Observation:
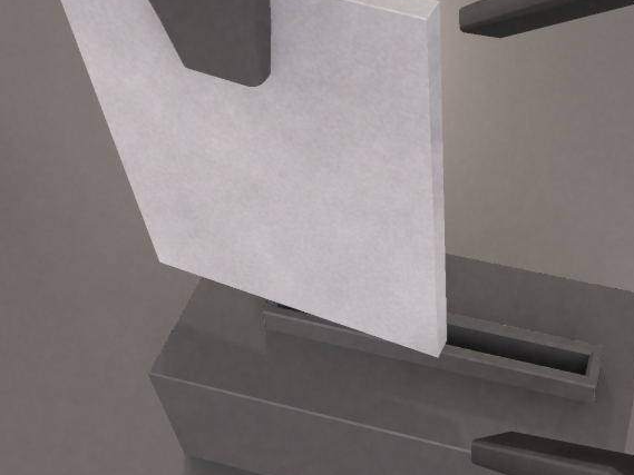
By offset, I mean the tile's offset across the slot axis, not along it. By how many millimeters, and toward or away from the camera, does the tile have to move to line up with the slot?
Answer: 9.5 mm toward the camera.
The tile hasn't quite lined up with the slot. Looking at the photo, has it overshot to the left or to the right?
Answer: It has overshot to the left.
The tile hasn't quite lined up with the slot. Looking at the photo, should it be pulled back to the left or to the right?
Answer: It should be pulled back to the right.
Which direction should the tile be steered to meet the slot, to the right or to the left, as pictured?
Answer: It should be steered to the right.
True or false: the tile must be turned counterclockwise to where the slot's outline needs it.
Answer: True
